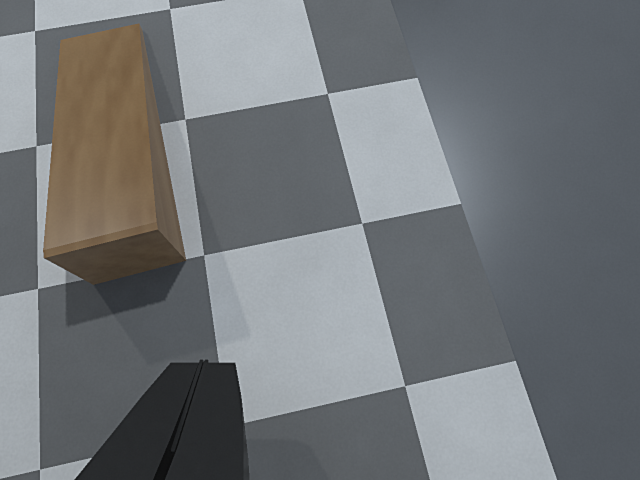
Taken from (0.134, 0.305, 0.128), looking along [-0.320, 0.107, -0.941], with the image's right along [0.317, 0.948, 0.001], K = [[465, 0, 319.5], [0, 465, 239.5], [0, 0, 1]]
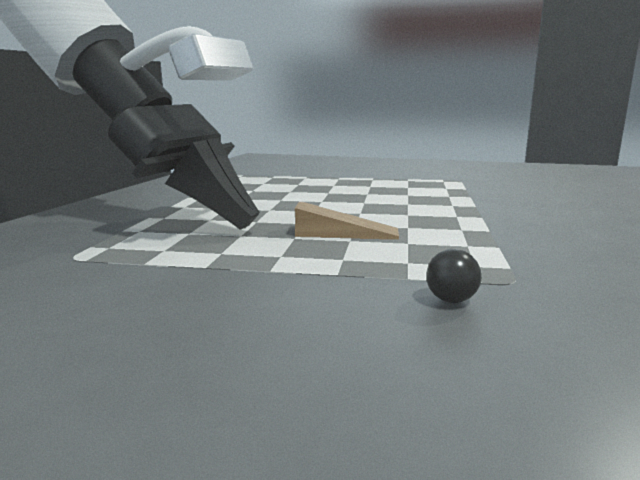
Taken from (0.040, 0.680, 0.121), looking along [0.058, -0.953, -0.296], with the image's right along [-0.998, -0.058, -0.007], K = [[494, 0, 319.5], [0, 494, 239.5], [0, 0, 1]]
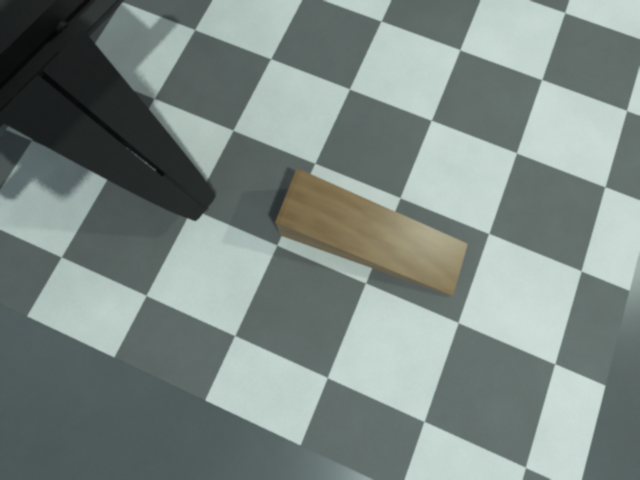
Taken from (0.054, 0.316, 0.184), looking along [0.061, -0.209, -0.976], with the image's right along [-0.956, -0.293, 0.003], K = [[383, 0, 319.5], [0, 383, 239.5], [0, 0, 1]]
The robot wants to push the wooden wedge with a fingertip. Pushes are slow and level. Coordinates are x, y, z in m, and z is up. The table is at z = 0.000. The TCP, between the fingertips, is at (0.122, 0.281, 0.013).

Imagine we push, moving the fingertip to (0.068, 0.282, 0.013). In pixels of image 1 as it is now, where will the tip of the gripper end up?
(165, 190)

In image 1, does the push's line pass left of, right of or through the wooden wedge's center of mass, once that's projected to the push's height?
Right of it

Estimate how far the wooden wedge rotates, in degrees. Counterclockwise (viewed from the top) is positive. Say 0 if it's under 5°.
9

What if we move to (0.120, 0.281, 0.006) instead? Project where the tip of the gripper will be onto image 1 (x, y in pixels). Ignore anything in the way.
(213, 380)
